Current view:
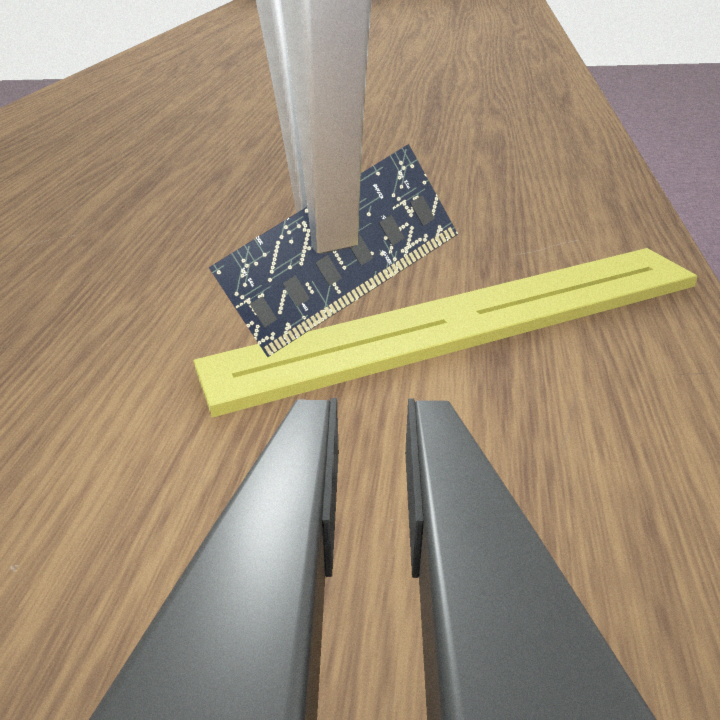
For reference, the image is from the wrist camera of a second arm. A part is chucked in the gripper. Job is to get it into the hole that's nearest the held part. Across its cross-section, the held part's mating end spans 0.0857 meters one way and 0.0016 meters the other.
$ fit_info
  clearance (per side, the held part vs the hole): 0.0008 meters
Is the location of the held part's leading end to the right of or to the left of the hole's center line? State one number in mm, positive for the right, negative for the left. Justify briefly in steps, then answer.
Leading end at (364, 294), hole at (343, 347)
Gap along the axis ≈ 20.0 mm
Pushed straight in, it lands at (367, 340)
Its miss has a component of 23.6 px to the right
Scale that way ≈ 2.59 px/mm
Offset = 23.6 / 2.59 = 9.1 mm
Answer: 9.1
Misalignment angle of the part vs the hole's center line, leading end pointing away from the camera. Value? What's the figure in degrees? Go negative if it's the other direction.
-19
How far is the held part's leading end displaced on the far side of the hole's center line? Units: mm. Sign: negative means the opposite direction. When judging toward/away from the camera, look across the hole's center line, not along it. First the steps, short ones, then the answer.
Leading end at (364, 294), hole at (343, 347)
Gap along the axis ≈ 20.0 mm
Pushed straight in, it lands at (367, 340)
Its miss has a component of 5.4 px further from the camera
Scale that way ≈ 1.4 px/mm
Offset = 5.4 / 1.4 = 3.9 mm
Answer: 3.9
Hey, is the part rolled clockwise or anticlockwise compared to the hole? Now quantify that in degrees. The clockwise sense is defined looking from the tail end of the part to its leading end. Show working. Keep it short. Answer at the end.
Across its leading end, its midline runs from (272, 354) to (453, 237)
Matched to the hole, that would run from (272, 354) to (453, 237)
So it's rolled about 0°
Answer: 0 deg
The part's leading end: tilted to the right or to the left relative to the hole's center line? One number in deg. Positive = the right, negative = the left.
27
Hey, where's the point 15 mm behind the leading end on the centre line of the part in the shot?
(343, 260)
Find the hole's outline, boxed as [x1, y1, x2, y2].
[232, 319, 446, 377]
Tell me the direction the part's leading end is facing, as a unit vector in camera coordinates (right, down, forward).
[0.51, 0.83, 0.23]
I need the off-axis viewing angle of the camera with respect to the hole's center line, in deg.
57 deg
